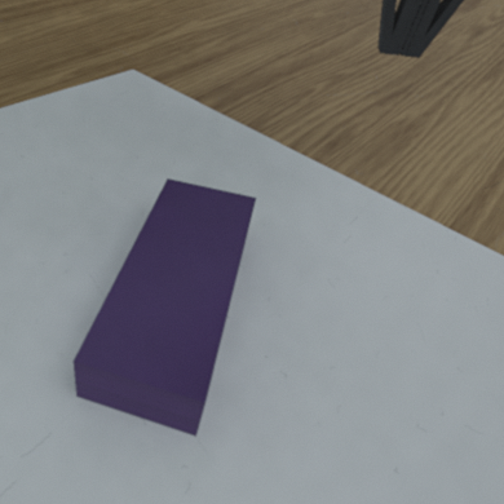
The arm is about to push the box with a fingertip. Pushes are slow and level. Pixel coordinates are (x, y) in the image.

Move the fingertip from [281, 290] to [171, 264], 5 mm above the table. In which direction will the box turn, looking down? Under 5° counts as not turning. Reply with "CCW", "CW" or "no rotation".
CCW

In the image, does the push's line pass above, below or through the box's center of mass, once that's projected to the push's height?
Above it

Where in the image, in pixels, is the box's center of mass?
[179, 283]

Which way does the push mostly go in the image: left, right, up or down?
left
